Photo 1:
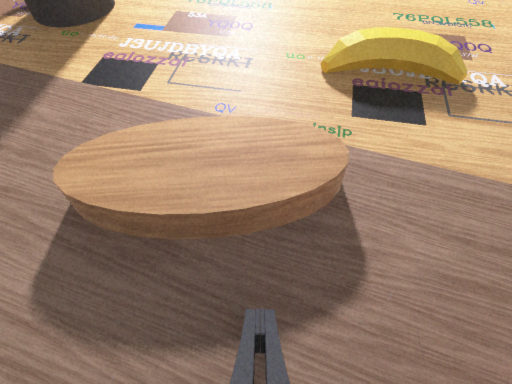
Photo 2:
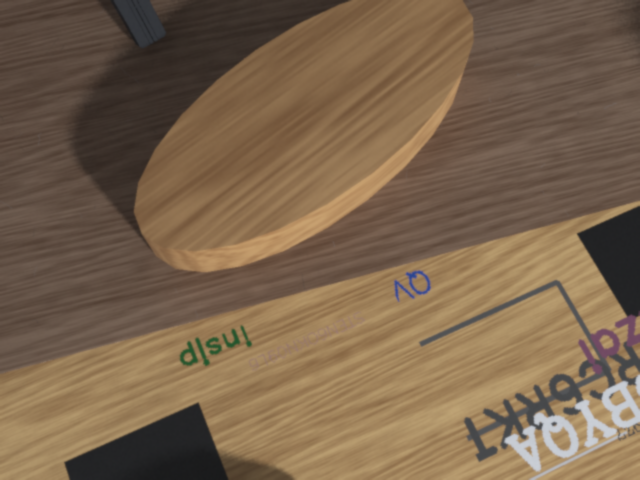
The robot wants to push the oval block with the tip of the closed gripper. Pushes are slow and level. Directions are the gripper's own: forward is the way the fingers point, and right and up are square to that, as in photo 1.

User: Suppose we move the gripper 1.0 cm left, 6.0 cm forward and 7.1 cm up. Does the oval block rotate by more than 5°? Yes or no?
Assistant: Yes

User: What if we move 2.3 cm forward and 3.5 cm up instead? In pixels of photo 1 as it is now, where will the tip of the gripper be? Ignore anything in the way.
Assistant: (260, 236)
